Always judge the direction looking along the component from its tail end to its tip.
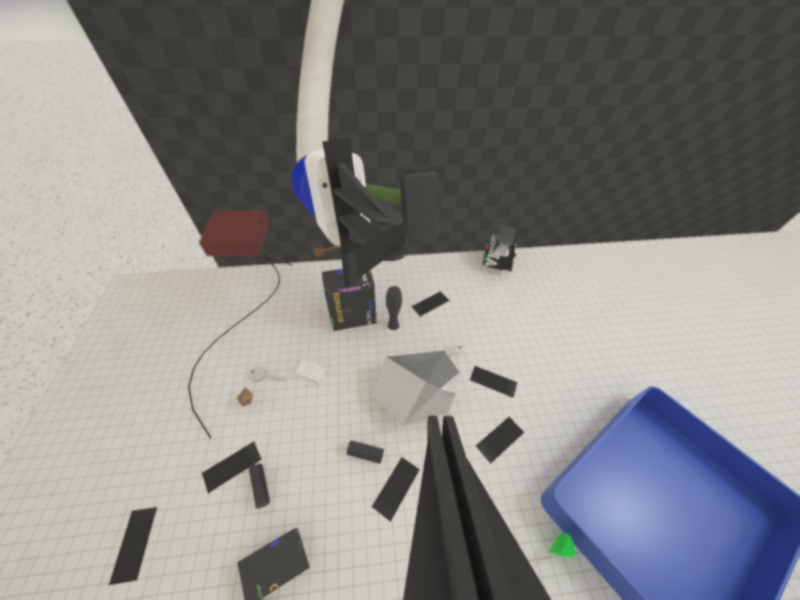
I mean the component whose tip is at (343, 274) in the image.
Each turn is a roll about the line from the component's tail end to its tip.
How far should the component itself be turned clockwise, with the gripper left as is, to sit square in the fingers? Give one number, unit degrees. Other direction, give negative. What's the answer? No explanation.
+18
